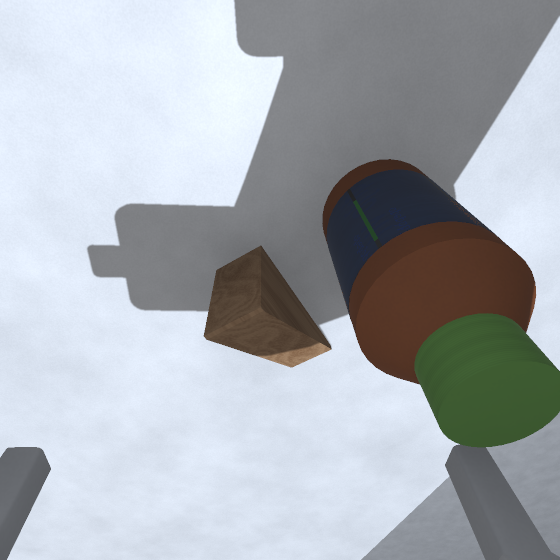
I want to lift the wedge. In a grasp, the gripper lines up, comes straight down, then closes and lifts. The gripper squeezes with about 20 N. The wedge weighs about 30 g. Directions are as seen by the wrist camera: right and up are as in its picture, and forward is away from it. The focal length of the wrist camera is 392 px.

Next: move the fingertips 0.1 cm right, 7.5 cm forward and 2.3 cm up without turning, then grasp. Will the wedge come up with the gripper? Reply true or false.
false

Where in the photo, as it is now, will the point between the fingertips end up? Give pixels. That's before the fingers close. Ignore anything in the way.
(267, 334)

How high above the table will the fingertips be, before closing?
2.5 cm

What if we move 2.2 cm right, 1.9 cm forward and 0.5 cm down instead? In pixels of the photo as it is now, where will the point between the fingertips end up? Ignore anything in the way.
(326, 447)

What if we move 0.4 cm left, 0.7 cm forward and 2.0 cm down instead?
(243, 515)

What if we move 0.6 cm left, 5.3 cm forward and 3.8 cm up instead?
(247, 303)
